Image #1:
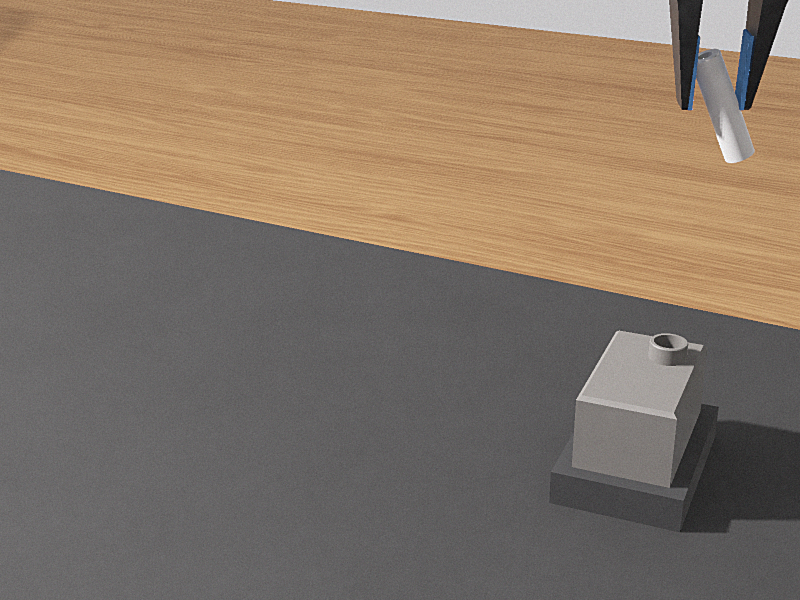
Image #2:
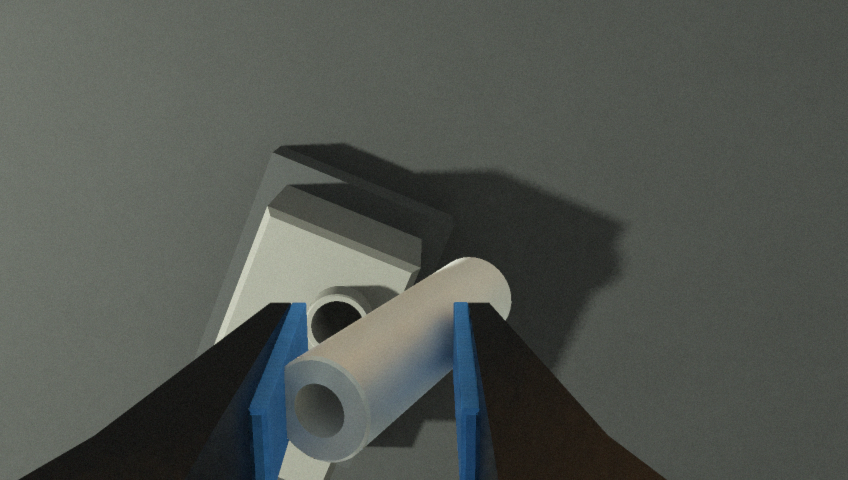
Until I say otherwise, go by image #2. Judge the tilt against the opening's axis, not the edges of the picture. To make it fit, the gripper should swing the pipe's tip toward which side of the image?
Left
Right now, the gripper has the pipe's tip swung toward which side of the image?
Right
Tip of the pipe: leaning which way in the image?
Right
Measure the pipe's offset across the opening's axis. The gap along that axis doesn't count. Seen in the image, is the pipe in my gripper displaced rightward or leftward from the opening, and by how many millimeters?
Rightward, 30 mm
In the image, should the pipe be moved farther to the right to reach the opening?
No
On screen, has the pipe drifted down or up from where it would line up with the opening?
Up
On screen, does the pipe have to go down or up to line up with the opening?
Down
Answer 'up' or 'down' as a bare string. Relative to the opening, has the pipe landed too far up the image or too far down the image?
up
